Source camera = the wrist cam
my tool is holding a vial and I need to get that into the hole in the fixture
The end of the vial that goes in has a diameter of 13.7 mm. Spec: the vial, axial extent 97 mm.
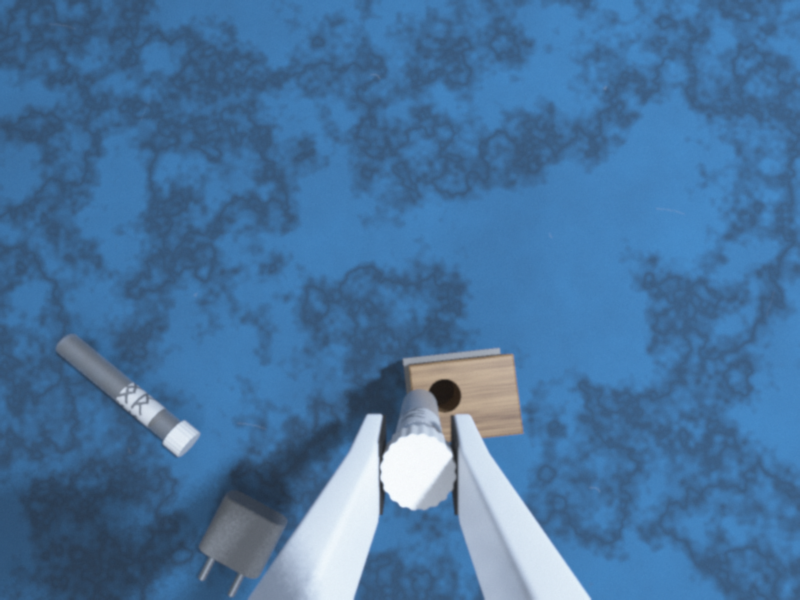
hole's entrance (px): (444, 395)
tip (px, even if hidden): (419, 406)
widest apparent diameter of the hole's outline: 34 px
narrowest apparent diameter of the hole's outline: 33 px
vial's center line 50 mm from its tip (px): (419, 430)
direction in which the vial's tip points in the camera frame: [0.04, 0.03, 1.00]
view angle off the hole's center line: 5°

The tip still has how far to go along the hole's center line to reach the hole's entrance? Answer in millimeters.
Can't tell exactly when looking along the axis: roughly 0 to 23 mm. A side view would help.
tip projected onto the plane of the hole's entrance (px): (419, 402)
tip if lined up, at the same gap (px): (447, 399)

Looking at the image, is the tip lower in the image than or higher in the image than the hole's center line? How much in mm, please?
lower, 2.7 mm

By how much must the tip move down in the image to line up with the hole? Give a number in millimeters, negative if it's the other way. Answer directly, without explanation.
-2.7

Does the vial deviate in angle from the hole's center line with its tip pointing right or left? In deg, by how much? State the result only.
right, 1°

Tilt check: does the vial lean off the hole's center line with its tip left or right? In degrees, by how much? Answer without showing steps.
right, 1°

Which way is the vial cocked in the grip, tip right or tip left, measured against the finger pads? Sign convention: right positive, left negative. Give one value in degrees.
0

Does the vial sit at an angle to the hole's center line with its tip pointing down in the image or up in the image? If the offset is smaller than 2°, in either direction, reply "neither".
up
